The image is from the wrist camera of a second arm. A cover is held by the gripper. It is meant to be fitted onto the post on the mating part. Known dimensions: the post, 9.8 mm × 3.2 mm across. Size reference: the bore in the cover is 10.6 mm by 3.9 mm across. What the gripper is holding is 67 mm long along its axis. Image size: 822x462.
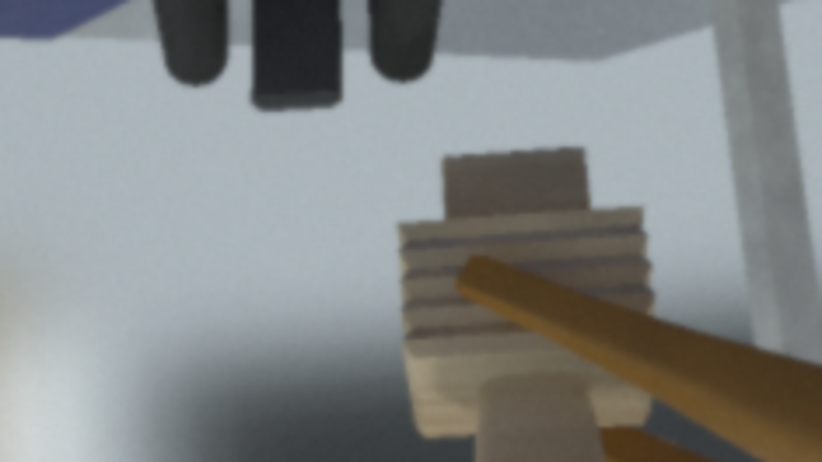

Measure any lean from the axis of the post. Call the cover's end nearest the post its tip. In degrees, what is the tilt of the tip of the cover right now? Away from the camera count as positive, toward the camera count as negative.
+6°
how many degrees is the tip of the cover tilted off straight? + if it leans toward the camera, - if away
-6°
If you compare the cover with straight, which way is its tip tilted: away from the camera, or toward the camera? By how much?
Away from the camera, 6 degrees
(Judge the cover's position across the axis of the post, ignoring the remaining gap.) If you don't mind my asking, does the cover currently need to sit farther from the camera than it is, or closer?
closer
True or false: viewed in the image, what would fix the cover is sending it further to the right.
False
